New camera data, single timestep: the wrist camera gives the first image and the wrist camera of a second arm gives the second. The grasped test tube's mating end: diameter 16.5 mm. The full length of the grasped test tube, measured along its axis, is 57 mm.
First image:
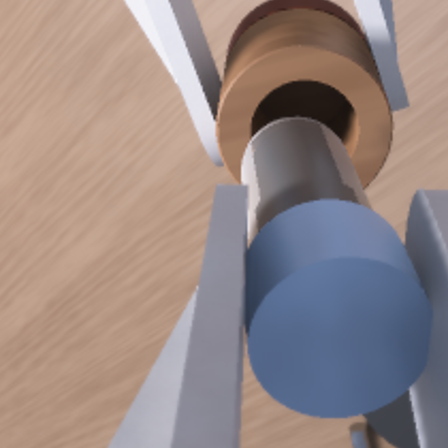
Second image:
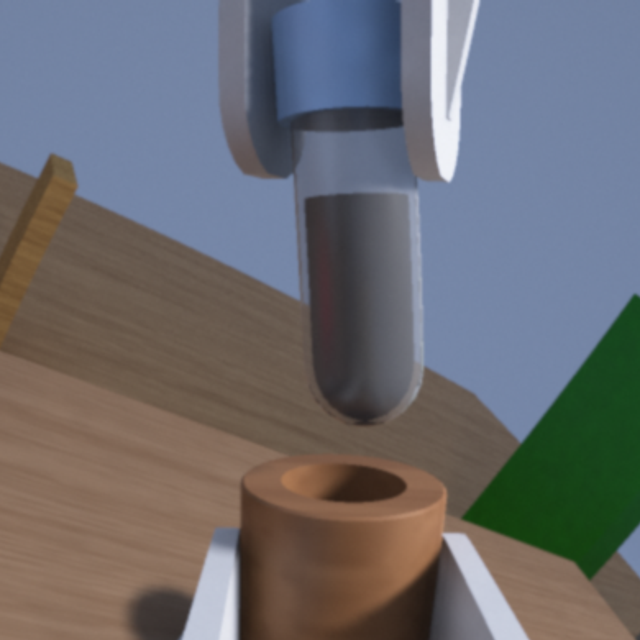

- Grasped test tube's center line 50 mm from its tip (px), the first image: [334, 310]
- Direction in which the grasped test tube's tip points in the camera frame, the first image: [-0.07, -0.32, 0.95]
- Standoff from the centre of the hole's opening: 8.7 mm
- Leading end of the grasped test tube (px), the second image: [365, 423]
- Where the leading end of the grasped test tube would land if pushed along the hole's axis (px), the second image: [361, 483]
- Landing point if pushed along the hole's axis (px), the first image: [289, 133]
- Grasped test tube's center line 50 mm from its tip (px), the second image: [348, 63]
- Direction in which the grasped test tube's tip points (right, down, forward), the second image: [0.06, 0.95, 0.29]
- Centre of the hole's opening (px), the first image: [304, 131]
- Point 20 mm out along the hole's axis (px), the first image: [309, 180]
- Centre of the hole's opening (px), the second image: [344, 481]
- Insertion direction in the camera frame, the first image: [0.01, -0.34, 0.94]

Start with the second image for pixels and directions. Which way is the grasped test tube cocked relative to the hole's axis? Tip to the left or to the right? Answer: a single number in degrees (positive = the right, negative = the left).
5

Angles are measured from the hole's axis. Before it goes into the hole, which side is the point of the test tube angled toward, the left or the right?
It's angled toward the right.
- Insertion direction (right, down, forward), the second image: [-0.02, 0.96, 0.30]
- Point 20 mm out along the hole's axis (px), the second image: [351, 342]
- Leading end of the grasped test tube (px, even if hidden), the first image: [290, 152]

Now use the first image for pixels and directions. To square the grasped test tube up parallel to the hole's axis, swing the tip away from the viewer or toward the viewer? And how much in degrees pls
Toward, 1 deg
